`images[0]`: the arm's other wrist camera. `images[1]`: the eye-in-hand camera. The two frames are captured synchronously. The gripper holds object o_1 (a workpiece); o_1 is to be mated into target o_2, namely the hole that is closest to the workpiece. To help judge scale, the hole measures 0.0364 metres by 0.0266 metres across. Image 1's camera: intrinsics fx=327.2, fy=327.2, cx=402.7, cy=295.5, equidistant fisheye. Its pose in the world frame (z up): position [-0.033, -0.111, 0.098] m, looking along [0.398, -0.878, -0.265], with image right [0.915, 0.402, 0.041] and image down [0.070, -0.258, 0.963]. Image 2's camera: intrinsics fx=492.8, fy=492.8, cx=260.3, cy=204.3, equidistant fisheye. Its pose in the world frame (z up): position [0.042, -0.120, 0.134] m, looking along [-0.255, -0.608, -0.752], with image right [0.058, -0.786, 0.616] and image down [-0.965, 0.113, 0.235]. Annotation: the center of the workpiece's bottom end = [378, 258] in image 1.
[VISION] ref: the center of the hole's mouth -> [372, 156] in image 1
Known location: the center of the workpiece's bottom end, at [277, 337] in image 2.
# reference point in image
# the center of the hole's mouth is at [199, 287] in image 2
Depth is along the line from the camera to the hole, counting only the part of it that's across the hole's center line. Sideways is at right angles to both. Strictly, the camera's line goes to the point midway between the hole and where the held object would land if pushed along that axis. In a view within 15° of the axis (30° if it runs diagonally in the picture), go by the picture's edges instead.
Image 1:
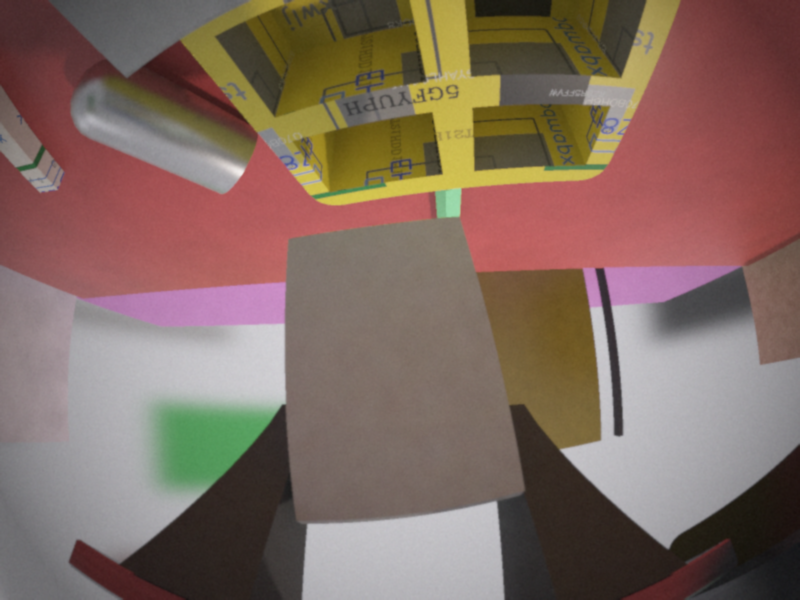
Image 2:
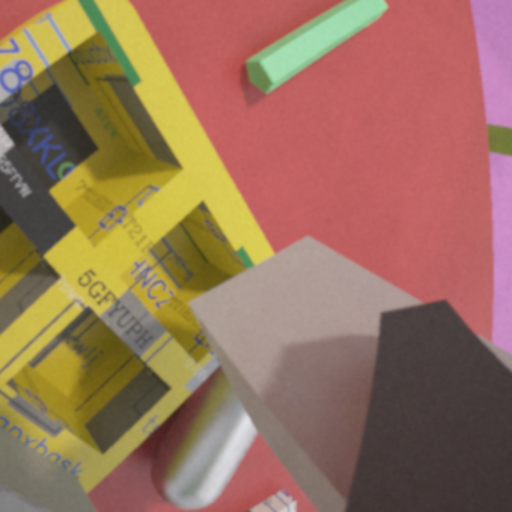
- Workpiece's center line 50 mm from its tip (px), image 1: [408, 485]
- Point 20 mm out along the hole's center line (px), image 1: [372, 218]
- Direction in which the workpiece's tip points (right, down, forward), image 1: [-0.14, -0.88, 0.45]
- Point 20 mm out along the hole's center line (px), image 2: [247, 320]
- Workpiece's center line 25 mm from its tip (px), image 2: [346, 405]
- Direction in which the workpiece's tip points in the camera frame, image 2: [-0.43, -0.24, 0.87]
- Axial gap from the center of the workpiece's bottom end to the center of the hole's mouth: 30.6 mm
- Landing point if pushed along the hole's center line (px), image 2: [198, 283]
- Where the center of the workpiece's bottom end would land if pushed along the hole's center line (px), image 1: [377, 156]
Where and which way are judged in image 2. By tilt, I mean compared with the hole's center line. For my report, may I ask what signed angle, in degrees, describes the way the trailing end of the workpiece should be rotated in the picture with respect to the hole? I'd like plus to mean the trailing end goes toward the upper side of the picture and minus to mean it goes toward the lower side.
+8°
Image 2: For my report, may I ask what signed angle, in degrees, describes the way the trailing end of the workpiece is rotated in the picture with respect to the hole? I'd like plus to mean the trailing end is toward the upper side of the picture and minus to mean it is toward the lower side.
-8°
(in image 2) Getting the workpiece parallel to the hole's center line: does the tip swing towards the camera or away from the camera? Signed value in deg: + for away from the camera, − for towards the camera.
-10
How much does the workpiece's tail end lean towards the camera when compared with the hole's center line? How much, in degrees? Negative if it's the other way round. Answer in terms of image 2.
10
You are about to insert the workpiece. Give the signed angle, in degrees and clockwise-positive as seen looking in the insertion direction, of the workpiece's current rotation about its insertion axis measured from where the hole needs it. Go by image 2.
+11°
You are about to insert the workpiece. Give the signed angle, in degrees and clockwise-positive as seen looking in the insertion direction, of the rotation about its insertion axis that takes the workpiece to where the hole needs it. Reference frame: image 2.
-11°
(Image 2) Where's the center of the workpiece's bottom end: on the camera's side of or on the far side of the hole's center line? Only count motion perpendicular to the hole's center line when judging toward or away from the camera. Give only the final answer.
Camera's side
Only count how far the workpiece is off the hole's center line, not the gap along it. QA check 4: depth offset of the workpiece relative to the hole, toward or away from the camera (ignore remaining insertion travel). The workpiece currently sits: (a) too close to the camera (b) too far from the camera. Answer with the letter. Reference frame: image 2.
a
